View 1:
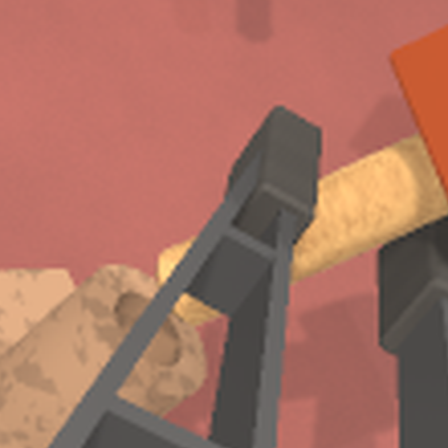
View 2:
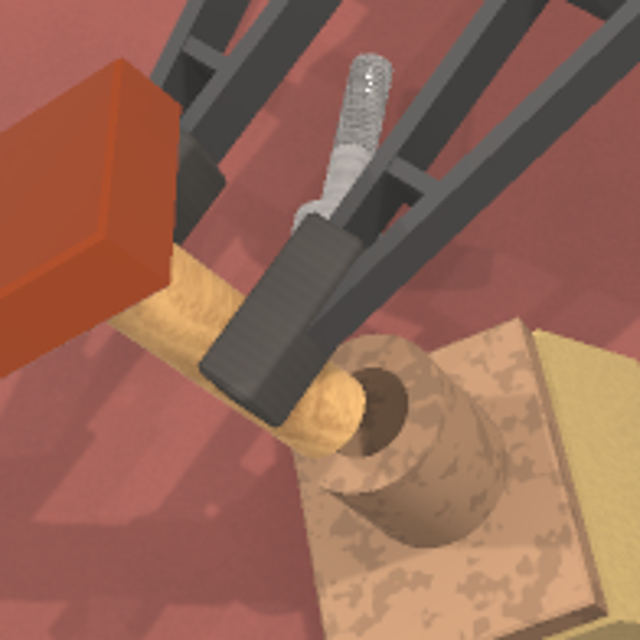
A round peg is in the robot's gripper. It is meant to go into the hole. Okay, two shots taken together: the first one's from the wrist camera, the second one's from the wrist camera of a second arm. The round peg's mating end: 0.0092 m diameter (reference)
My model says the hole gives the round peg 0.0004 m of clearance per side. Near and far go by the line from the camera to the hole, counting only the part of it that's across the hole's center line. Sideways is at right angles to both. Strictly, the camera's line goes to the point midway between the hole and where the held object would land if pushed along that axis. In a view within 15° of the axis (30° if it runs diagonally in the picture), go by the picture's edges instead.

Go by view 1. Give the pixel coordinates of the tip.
(172, 291)

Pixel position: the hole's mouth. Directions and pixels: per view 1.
(148, 328)

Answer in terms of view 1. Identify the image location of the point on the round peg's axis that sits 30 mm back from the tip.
(411, 183)

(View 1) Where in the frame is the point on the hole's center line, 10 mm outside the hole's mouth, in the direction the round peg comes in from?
(208, 280)

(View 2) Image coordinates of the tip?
(336, 422)

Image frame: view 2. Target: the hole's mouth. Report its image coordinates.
(364, 412)

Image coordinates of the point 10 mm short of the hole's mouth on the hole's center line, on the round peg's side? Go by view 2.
(321, 375)

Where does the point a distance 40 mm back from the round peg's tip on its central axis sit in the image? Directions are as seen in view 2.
(40, 211)

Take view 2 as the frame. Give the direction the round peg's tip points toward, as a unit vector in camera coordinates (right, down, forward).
[0.55, 0.51, 0.66]

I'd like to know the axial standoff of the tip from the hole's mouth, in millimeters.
4.2 mm

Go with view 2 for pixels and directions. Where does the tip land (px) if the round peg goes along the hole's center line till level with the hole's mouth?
(353, 436)

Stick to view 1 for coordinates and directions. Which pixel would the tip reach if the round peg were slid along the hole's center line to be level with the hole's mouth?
(148, 311)

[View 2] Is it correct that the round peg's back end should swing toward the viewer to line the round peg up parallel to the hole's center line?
Yes

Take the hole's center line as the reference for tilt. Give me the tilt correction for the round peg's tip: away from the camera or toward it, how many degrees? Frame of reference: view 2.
Away from the camera, 15°

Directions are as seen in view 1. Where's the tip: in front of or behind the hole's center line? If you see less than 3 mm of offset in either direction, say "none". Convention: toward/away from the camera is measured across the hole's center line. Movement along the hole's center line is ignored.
none

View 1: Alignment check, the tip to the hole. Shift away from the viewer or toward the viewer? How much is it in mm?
Toward, 2.3 mm
